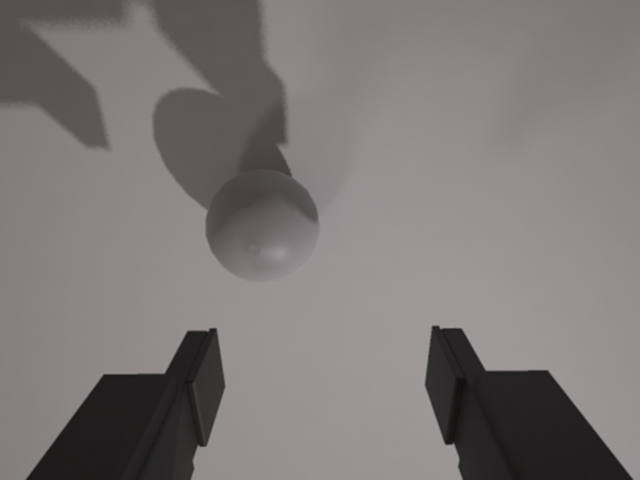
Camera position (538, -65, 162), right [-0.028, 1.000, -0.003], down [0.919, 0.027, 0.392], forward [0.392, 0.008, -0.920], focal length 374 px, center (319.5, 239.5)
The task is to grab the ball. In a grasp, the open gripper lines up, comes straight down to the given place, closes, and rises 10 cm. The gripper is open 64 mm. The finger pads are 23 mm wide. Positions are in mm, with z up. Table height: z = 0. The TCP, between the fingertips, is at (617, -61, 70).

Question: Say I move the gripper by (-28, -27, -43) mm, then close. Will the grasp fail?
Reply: No.

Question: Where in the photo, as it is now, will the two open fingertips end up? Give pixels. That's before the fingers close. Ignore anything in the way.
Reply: (173, 222) and (338, 220)

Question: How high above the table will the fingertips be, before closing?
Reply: 27 mm
